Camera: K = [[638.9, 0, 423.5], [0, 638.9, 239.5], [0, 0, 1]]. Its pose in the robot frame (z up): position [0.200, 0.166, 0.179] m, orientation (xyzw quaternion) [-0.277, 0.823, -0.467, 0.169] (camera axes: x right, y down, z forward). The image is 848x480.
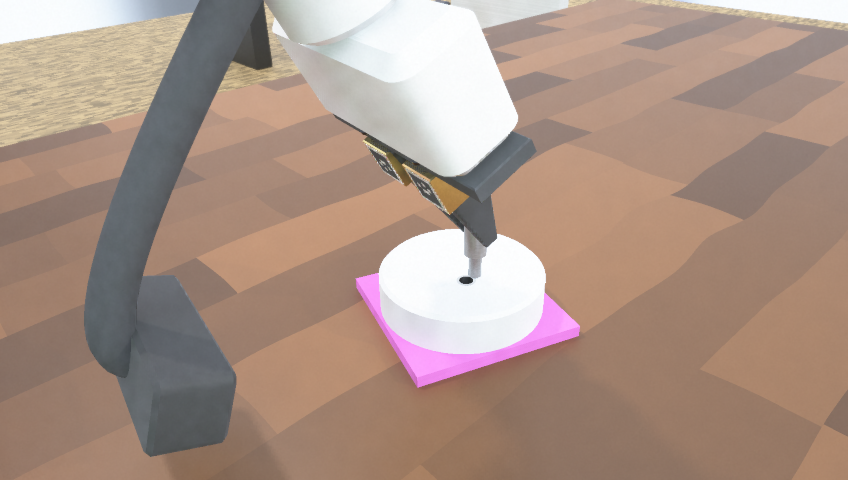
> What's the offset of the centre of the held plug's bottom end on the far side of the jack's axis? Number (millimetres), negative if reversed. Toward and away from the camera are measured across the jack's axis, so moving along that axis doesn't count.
-8.0
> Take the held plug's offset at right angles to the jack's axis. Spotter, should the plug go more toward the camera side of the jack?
No
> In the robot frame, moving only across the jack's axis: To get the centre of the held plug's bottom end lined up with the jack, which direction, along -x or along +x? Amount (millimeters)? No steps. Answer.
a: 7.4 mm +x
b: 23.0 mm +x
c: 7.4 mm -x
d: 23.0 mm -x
a
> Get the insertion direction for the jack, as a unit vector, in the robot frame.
[0.00, 0.00, -1.00]
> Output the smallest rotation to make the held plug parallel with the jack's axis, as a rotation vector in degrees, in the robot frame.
[-1, -1, 0]
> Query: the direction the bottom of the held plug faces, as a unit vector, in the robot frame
[-0.02, 0.03, -1.00]
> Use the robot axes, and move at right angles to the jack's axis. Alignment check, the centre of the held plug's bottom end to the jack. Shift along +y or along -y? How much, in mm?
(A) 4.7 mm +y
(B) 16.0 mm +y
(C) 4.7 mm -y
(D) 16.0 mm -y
C
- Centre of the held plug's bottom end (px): (474, 276)
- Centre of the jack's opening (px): (466, 280)
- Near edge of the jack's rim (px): (466, 284)
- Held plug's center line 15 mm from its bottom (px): (475, 244)
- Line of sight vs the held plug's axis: 58°
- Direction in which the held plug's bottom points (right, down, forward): [0.02, 0.88, 0.48]
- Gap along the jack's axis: 7.5 mm
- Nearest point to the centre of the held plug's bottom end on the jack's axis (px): (466, 265)
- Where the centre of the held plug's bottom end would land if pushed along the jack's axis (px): (474, 291)
